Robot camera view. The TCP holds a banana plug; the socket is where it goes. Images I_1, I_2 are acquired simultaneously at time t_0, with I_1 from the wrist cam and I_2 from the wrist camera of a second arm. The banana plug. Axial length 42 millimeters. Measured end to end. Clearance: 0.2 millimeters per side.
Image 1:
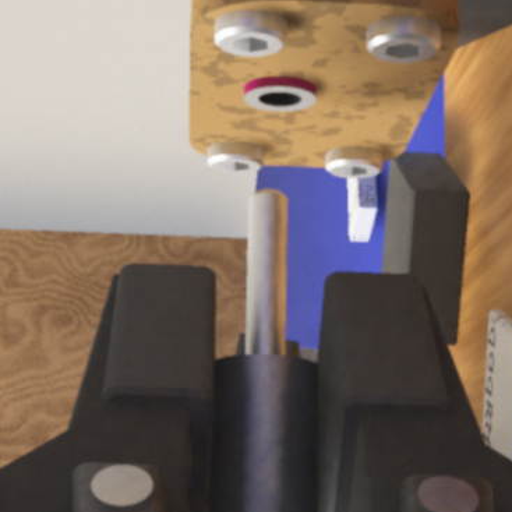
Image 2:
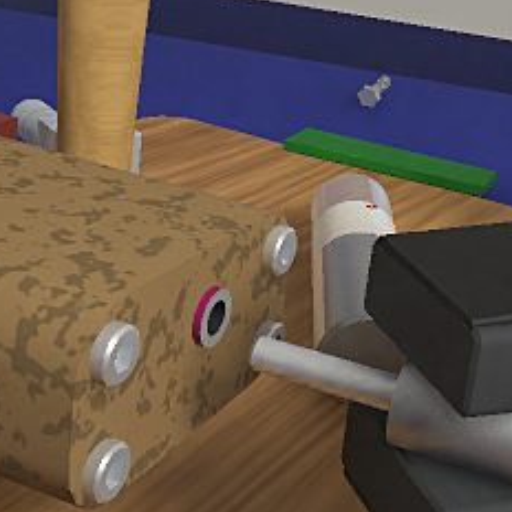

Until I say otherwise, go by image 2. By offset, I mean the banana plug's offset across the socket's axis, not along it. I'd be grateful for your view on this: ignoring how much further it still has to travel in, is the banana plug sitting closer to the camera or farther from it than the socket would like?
closer
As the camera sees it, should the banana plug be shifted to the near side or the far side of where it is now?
the far side
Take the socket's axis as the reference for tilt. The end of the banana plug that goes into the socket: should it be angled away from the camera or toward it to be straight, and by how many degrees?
Away from the camera, 2°
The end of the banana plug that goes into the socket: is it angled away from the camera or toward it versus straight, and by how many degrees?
Toward the camera, 2°
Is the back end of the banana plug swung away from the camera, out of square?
Yes
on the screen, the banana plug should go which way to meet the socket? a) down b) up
b
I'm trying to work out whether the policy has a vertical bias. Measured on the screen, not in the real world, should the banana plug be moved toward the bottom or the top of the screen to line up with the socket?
Top
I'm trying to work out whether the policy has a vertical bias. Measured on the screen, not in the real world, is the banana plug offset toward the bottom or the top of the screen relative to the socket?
Bottom
